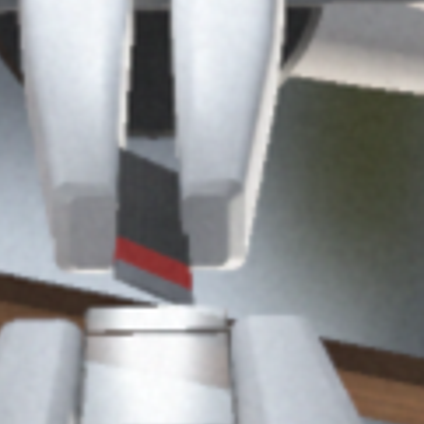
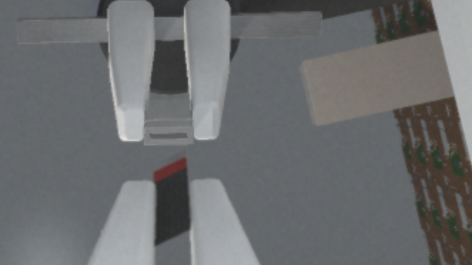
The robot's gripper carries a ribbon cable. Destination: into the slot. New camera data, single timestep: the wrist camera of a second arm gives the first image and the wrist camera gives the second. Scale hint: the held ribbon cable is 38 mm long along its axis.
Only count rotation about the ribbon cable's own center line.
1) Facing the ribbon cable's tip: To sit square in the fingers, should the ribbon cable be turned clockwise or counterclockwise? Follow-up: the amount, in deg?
counterclockwise, 26°
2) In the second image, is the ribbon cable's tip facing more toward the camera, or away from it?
away
